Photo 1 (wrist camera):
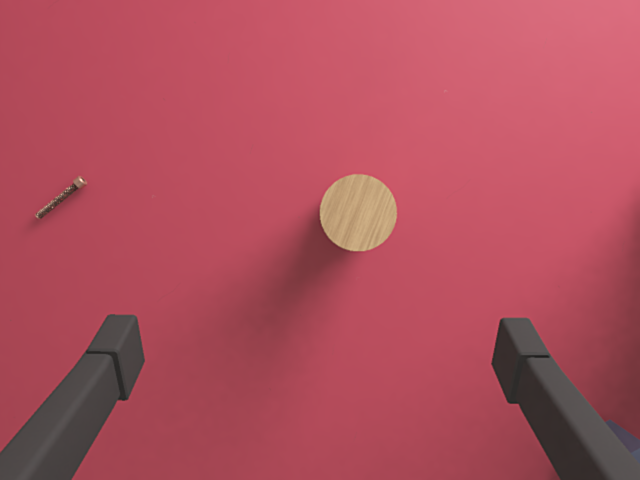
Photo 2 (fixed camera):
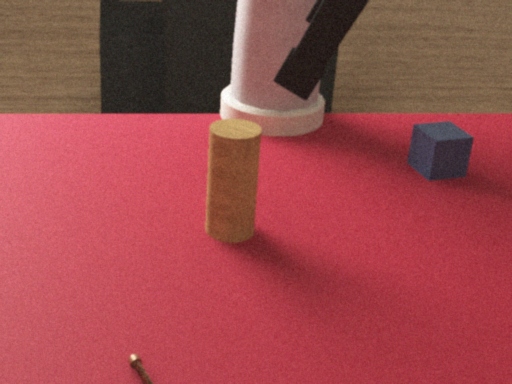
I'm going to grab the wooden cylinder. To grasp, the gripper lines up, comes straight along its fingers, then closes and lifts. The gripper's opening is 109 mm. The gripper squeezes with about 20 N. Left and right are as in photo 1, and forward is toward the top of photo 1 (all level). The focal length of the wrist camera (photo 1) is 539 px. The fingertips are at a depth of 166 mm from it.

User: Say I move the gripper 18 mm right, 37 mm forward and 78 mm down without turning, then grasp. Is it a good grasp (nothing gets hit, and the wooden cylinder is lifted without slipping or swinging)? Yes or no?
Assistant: Yes

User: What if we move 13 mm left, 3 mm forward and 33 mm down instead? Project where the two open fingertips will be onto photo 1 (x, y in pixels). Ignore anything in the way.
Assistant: [135, 312] and [431, 314]

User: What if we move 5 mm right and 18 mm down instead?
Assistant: [174, 326] and [492, 329]

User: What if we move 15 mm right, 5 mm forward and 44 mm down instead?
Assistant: [216, 301] and [495, 304]

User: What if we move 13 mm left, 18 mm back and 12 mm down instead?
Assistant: [114, 384] and [442, 387]

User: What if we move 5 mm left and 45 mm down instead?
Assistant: [167, 313] and [444, 315]

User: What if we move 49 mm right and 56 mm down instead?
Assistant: [305, 308] and [568, 310]

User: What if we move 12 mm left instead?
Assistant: [104, 338] and [457, 341]
